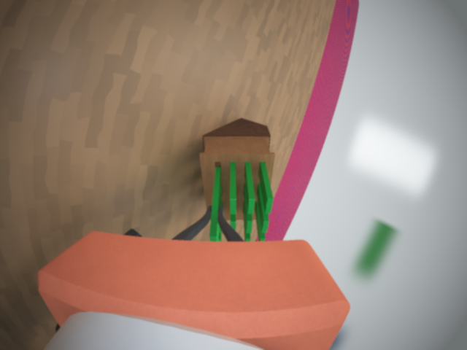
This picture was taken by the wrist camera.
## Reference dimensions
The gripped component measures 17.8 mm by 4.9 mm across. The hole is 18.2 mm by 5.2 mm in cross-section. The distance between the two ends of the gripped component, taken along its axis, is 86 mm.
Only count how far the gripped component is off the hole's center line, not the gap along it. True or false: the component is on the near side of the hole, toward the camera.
False

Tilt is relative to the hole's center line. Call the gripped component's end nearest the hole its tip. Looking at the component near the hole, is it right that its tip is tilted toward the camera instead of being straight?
No

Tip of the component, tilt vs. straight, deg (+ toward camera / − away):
-3°

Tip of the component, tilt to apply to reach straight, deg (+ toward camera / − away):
3°
